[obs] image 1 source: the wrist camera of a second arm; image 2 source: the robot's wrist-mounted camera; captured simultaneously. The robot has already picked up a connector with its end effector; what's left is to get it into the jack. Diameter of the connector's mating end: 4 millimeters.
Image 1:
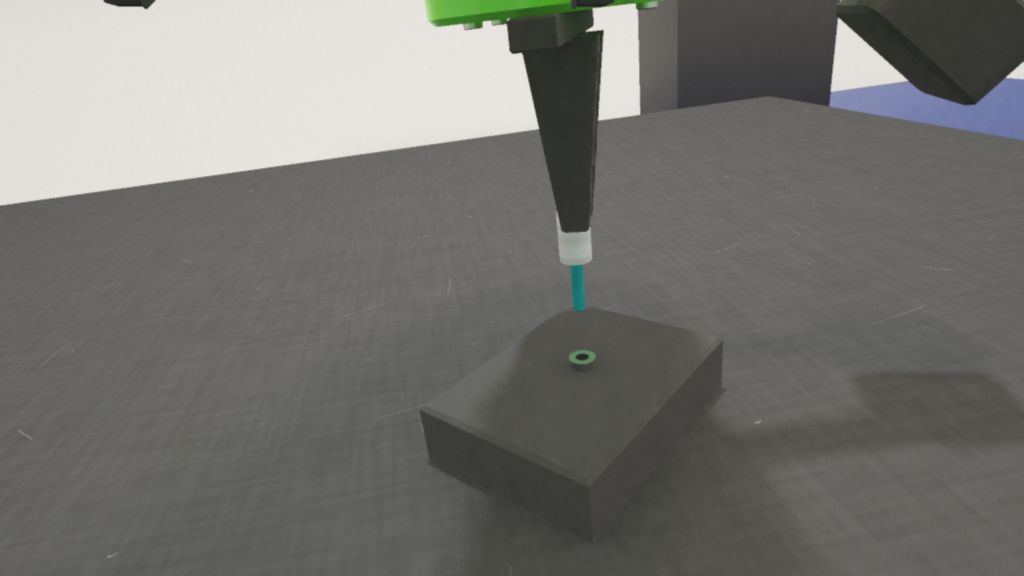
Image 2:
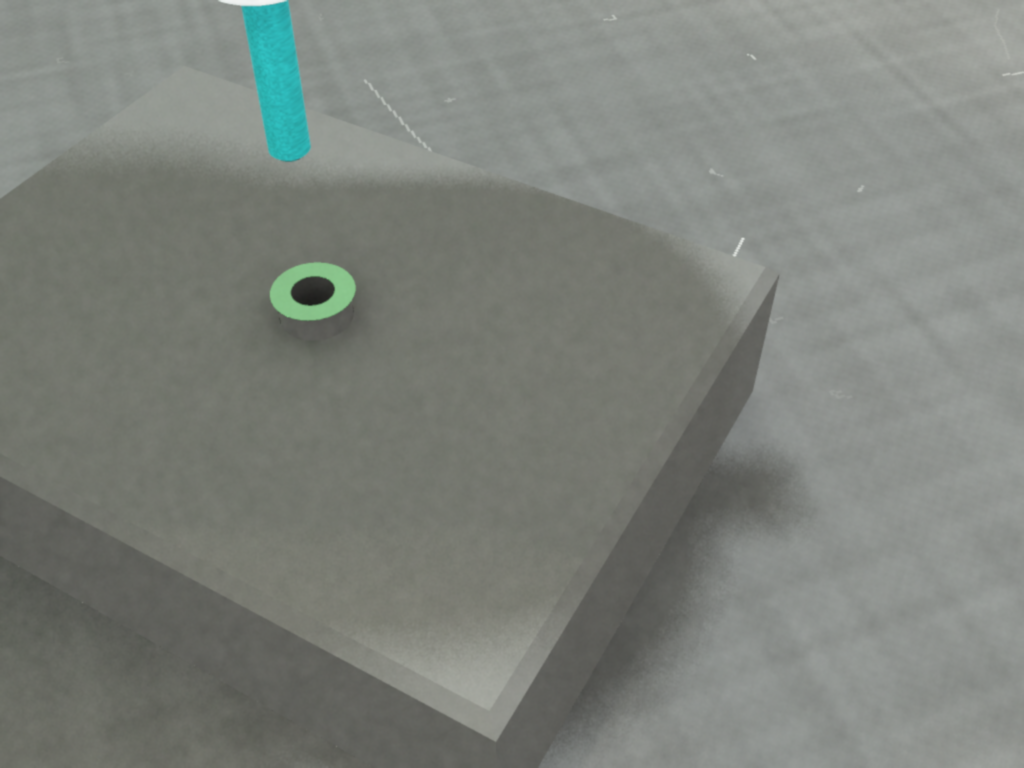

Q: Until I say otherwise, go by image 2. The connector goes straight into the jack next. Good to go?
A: Yes. It's lined up and straight, so push it straight in.
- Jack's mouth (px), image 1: [582, 357]
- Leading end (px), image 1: [579, 309]
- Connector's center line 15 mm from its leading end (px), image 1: [576, 267]
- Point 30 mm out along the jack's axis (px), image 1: [576, 276]
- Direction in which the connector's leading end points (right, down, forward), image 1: [0.11, 0.91, 0.41]
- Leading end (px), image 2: [290, 153]
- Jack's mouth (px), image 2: [312, 291]
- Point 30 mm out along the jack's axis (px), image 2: [269, 37]
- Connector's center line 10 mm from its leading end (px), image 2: [274, 59]
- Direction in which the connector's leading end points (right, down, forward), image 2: [0.00, 0.68, 0.73]
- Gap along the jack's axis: 17.9 mm
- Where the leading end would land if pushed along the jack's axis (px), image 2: [314, 292]
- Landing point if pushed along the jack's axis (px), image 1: [582, 356]
